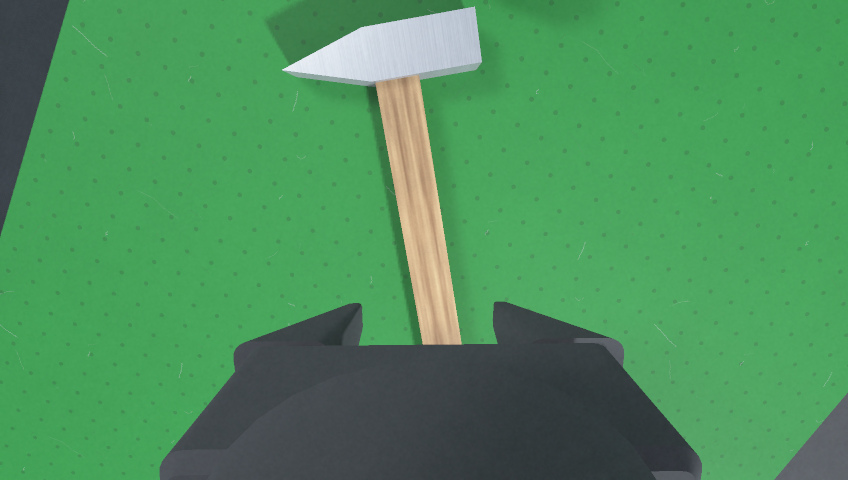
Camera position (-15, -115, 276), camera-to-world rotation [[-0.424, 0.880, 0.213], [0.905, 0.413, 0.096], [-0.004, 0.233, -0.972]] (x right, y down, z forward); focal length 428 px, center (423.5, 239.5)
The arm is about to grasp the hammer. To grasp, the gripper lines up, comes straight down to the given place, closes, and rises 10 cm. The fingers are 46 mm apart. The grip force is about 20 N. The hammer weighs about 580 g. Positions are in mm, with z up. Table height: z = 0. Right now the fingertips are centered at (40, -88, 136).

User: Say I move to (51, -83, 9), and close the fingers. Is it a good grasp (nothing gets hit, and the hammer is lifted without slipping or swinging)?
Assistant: No

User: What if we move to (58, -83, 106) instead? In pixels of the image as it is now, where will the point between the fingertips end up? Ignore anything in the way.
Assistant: (420, 328)

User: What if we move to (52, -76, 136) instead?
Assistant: (444, 357)

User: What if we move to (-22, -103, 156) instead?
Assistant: (477, 131)

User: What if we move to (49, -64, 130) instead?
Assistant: (475, 355)

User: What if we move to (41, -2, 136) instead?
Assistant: (636, 409)

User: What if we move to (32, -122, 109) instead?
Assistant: (360, 238)

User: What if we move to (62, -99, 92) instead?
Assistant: (384, 309)
